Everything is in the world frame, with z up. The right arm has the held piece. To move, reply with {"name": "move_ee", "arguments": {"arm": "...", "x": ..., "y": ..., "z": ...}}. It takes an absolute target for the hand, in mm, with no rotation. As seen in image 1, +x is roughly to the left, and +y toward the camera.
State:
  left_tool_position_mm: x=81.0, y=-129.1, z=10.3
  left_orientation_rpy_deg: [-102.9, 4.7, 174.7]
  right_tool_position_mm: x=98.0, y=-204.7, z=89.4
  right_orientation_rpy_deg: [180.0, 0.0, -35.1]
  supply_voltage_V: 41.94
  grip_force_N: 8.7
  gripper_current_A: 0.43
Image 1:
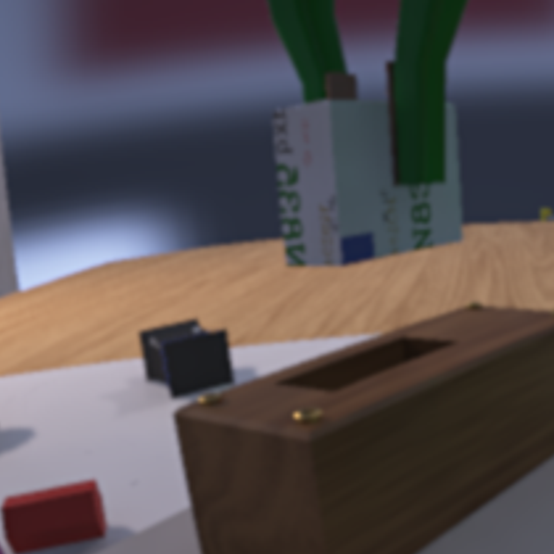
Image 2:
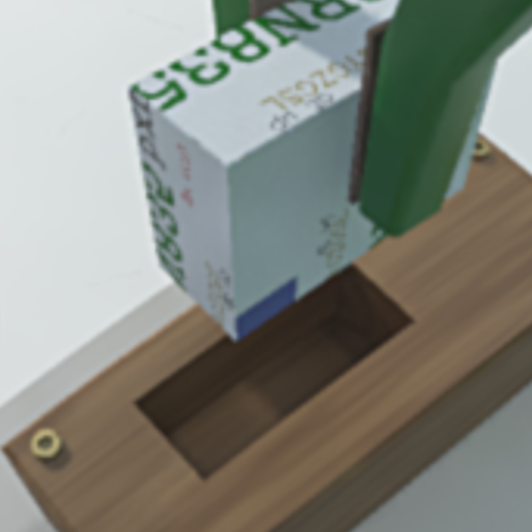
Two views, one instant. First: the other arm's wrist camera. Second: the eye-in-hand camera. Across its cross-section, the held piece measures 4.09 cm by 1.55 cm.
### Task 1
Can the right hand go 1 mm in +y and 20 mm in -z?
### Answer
{"name": "move_ee", "arguments": {"arm": "right", "x": 98.0, "y": -203.7, "z": 69.4}}
